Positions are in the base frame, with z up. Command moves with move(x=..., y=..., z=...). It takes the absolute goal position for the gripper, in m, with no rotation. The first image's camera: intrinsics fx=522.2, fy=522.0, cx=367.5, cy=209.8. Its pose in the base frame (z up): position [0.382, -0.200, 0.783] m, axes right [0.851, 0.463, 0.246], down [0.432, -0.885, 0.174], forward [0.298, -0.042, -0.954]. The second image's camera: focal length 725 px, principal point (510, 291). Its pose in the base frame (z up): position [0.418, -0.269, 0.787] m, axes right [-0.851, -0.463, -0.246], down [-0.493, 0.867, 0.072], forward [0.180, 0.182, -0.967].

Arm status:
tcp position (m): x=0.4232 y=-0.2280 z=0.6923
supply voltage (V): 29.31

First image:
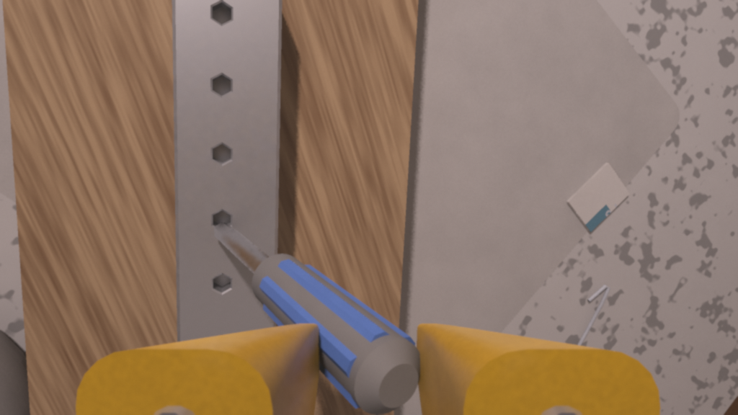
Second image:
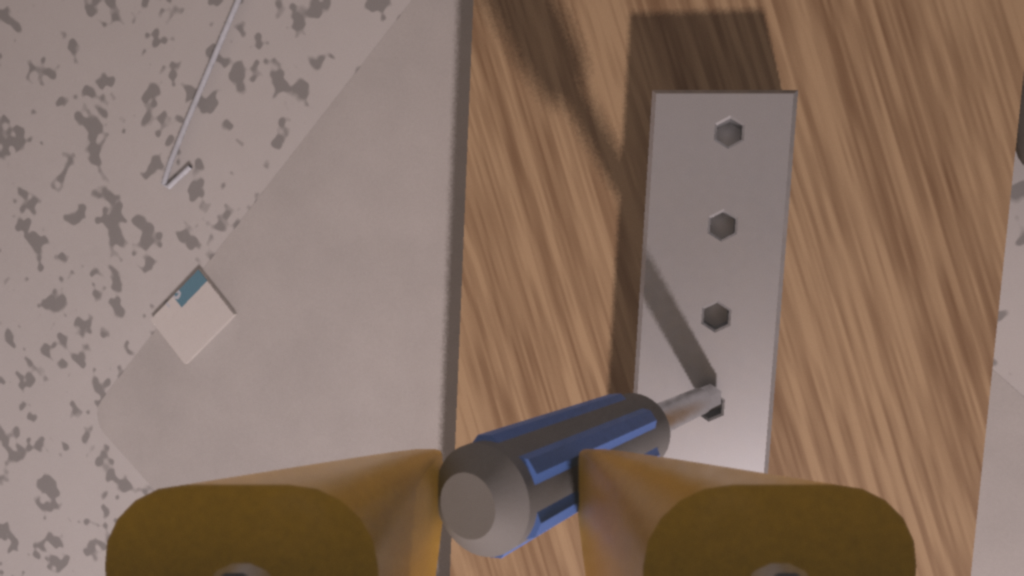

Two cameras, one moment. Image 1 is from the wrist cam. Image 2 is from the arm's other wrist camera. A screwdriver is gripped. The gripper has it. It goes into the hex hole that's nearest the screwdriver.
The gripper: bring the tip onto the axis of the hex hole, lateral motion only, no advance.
move(x=0.4218, y=-0.2254, z=0.6923)
